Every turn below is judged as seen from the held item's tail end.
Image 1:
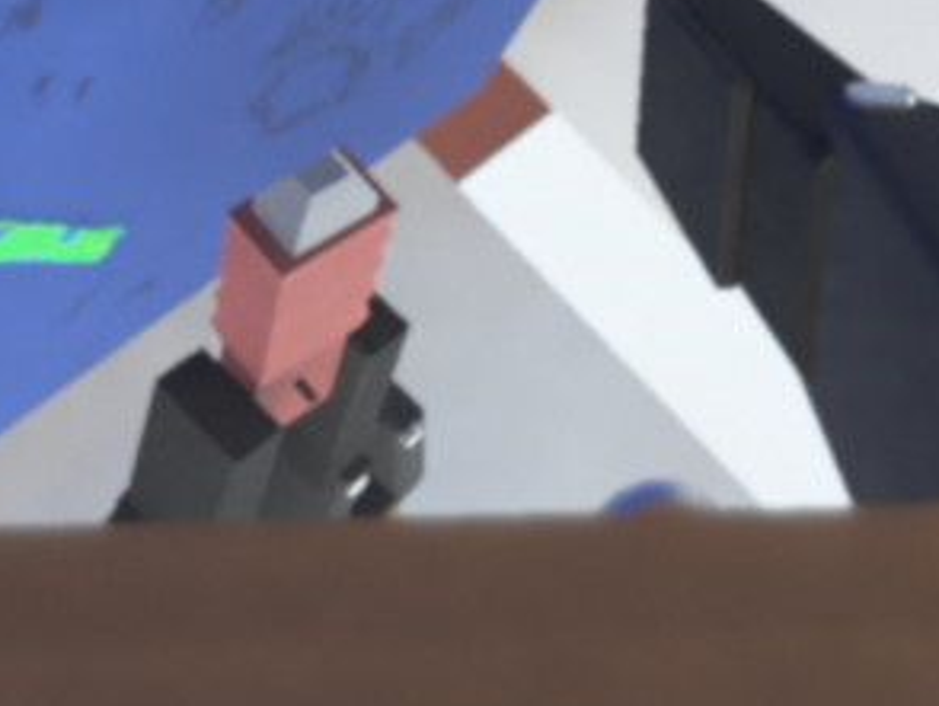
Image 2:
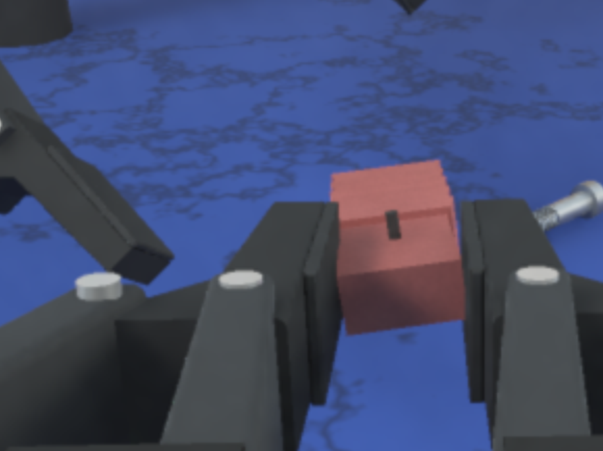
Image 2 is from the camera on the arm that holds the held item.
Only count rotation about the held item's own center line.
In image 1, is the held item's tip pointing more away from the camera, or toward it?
Toward
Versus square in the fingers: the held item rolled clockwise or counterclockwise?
Counterclockwise
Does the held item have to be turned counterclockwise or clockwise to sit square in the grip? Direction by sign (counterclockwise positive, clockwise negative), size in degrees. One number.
-6.3
